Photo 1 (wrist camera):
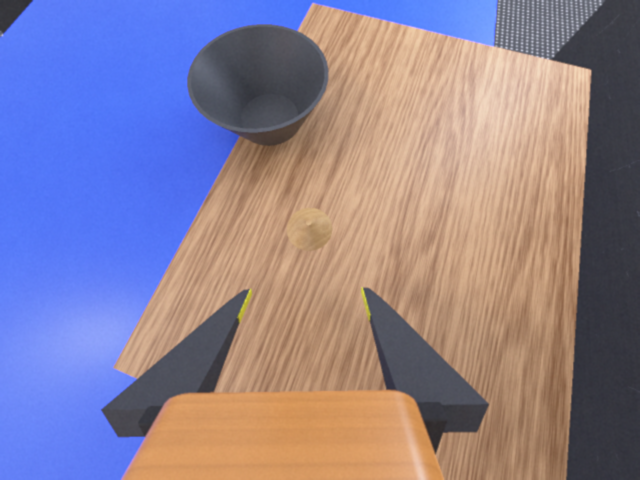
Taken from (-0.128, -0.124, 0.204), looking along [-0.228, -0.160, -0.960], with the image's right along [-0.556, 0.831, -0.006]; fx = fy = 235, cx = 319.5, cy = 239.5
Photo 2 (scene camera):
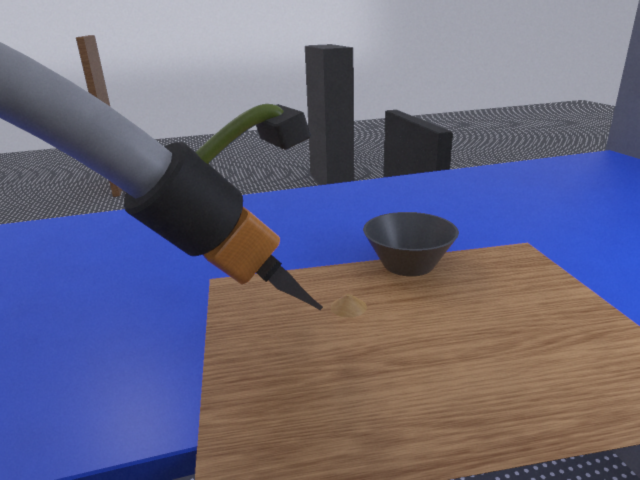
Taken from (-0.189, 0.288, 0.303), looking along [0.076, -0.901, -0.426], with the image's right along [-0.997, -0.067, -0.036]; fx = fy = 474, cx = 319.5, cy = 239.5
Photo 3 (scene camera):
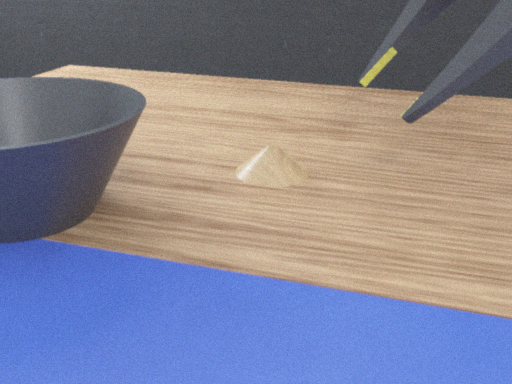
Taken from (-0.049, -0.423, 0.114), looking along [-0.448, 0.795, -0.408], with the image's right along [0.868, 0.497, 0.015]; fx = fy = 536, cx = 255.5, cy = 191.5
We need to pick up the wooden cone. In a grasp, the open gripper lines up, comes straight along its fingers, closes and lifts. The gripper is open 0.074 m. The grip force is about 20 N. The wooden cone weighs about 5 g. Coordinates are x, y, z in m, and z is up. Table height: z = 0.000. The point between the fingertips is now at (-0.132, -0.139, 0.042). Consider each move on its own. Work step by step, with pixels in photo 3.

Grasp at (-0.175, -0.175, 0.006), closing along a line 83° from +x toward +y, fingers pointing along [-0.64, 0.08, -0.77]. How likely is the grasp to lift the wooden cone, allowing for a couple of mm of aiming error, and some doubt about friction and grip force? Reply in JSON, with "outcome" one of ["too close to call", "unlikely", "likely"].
Open fingertips: (235, 186) and (312, 148)
Their height above the table: 0.006 m
Way in: clear.
The fingers overlap it by 0.006 m from their tips.
They meet a corner or a slope.
That's too steep for friction to hold.
Answer: {"outcome": "unlikely"}

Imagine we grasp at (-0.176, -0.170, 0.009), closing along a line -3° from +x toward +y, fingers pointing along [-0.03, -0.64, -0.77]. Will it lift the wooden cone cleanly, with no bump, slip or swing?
Open fingertips: (226, 146) and (341, 172)
Their height above the table: 0.009 m
Way in: clear.
The fingers overlap it by 0.006 m from their tips.
They meet a corner or a slope.
That's too steep for friction to hold.
Answer: No.
